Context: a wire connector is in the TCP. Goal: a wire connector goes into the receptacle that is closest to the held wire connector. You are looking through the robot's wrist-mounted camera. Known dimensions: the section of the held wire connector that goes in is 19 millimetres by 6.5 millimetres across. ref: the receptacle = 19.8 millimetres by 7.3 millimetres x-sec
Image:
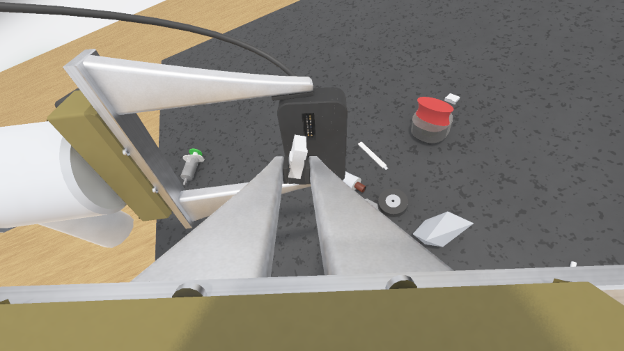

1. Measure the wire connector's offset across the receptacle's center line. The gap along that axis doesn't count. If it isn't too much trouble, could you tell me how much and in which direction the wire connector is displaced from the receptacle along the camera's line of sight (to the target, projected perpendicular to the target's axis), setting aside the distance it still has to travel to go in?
8 mm away from the camera
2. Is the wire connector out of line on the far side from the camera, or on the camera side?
On the far side from the camera, 8 mm.
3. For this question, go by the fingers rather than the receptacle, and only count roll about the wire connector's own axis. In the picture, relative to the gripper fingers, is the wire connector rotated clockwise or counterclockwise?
It's rotated clockwise.
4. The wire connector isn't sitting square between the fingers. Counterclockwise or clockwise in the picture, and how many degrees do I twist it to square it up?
Counterclockwise, 11°
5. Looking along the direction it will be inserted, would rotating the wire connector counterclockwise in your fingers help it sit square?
Yes
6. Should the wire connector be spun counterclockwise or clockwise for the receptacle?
Counterclockwise
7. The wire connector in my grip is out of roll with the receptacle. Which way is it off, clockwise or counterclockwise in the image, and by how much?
Clockwise, by 16°.
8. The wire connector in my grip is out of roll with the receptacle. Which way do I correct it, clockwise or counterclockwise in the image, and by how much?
Counterclockwise, by 16°.
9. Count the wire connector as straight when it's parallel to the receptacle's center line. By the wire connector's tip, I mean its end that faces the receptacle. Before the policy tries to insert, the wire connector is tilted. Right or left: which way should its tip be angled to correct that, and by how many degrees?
Right, 4 degrees
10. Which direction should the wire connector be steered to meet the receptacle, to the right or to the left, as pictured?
It should be steered to the right.
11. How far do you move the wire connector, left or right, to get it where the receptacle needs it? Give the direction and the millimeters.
6 mm right
